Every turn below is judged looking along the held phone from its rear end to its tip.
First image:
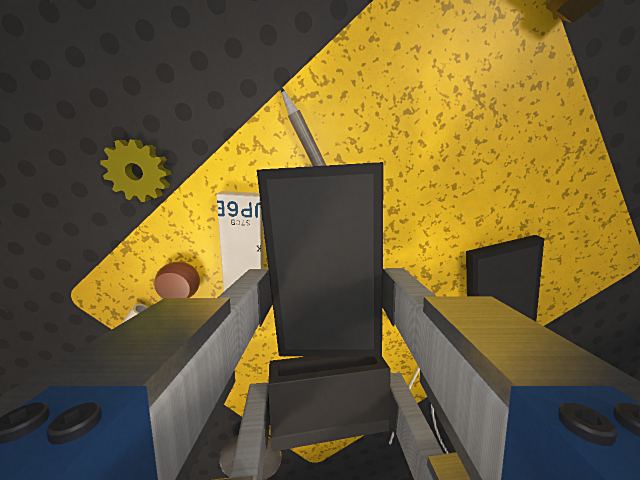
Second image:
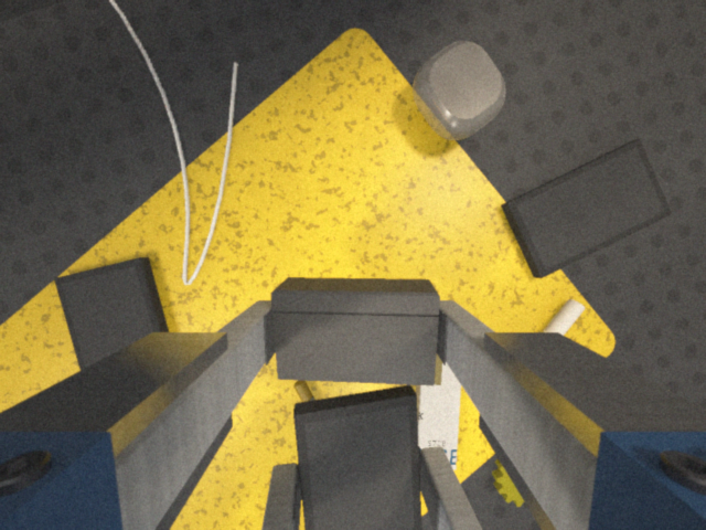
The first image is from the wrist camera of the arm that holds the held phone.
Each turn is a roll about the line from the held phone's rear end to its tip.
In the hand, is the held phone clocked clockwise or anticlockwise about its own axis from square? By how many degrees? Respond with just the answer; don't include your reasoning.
Clockwise, 3°
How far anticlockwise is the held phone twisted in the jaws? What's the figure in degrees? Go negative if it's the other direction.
-3
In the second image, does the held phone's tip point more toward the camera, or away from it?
Toward
